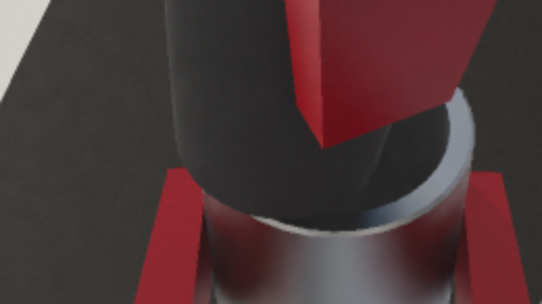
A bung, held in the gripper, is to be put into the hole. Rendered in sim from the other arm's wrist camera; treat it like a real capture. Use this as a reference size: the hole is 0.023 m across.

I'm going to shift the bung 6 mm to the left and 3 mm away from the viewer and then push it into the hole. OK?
No. That move goes the wrong way. Swing the bung's rear end 6 degrees to the left and 6 degrees away from the viewer, pivoting on its leading end. Move the bung 6 mm to the right and 3 mm away from the viewer. Then push it straight in.

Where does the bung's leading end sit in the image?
[278, 131]

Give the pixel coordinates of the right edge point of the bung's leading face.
[380, 136]

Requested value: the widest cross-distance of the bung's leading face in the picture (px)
206 px

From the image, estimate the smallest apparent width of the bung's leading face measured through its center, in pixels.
167 px

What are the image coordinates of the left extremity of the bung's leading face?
[175, 126]

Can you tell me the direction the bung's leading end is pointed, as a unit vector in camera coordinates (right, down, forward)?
[-0.11, 0.54, 0.83]

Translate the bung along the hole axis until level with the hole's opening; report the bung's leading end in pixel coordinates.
[279, 142]
